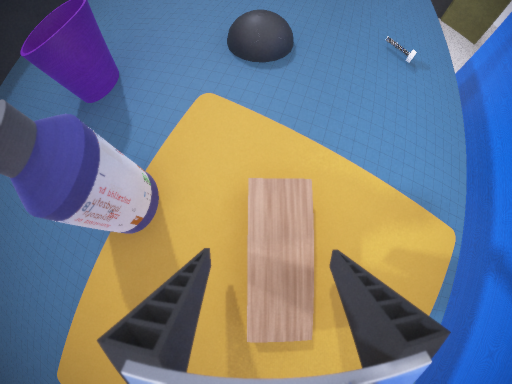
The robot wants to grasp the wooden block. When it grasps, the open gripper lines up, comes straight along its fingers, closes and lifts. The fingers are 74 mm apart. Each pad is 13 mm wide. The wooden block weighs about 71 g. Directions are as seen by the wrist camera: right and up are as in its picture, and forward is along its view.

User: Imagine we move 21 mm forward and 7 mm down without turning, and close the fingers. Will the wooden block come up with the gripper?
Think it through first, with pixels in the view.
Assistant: Open fingertips: (216, 258) and (321, 259)
Their height above the table: 10 mm
Way in: clear.
The fingers overlap it by 21 mm from their tips.
Width at the pads: 42 mm
Once gripped, the pads press on it head-on.
Weight: about 71 g
Center of mass: (279, 260)
The pads can hold that.
Answer: Yes.

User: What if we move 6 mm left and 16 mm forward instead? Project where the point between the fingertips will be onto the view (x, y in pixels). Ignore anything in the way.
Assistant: (261, 252)

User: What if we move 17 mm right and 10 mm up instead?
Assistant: (300, 242)

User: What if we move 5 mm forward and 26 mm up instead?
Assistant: (271, 214)
